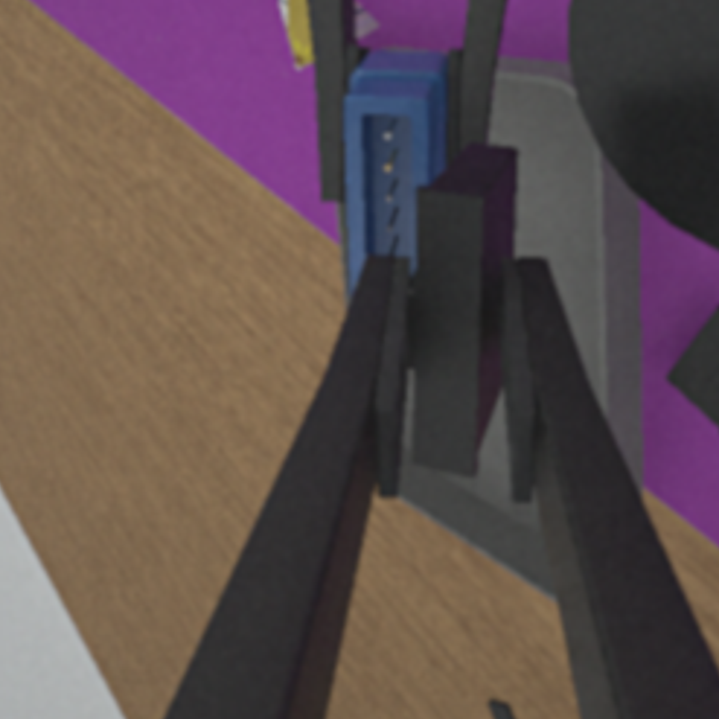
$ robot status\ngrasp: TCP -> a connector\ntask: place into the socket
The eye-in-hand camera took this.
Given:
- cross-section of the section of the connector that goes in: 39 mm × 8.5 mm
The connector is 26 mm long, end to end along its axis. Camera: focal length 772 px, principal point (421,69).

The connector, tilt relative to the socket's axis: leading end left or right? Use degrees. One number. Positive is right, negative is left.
11
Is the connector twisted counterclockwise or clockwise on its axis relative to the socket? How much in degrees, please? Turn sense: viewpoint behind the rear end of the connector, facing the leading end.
0°
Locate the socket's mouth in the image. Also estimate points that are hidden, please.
(387,217)
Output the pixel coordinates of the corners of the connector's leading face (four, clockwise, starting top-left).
(467,141), (519,146), (511,370), (461,360)
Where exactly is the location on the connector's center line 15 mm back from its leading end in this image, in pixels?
(466,300)
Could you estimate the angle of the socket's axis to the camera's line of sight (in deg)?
28
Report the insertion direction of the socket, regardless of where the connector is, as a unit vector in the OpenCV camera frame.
[0.13, -0.27, 0.95]
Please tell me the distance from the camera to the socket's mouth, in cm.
14.1 cm
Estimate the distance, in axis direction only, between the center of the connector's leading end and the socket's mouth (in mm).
10.4
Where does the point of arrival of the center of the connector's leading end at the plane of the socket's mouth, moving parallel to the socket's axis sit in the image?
(492,228)
